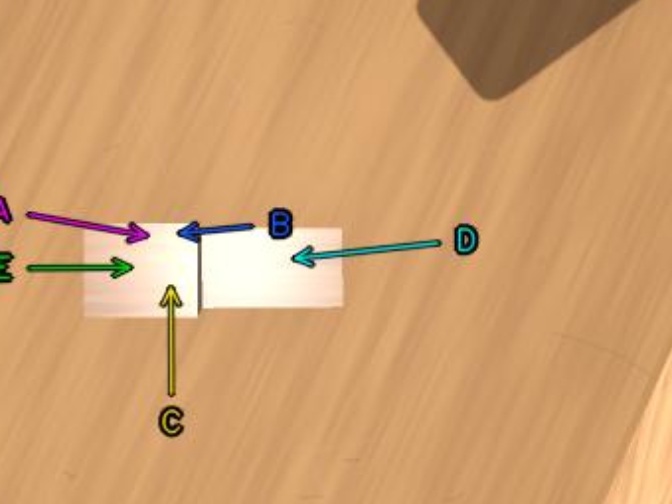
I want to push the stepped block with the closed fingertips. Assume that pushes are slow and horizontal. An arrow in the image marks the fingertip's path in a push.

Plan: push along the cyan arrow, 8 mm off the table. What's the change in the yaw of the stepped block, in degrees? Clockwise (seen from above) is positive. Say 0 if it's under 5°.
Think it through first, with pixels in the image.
The push goes from [438, 243] to [295, 258].
In the image, it goes mostly left.
The center of mass is at [178, 268].
The push's line passes through the center of mass.
Pushing left, through the center of mass, slides it with almost no turn.
Answer: 0
